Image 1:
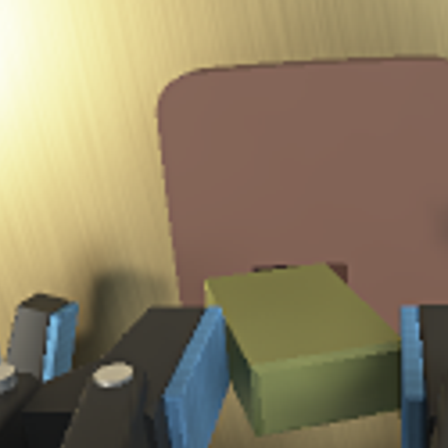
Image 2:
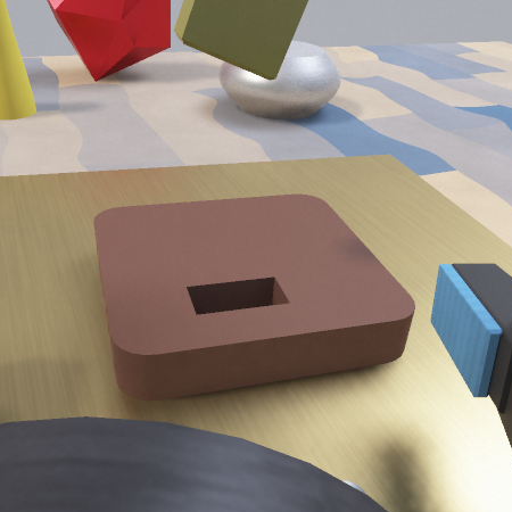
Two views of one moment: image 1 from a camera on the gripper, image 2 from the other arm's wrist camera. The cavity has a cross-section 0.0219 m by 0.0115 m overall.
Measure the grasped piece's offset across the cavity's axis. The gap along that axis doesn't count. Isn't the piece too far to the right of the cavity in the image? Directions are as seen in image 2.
No
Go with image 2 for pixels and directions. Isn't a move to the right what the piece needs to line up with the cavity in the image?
Yes
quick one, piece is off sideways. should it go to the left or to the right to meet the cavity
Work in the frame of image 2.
to the right
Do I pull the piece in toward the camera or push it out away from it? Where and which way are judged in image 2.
Pull it in toward the camera, 16.4 mm.
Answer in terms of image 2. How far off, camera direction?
16.4 mm too far from the camera.
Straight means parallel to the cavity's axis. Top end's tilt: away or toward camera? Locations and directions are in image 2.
away
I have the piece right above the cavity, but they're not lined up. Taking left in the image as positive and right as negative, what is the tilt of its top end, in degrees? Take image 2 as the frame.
-20.3°
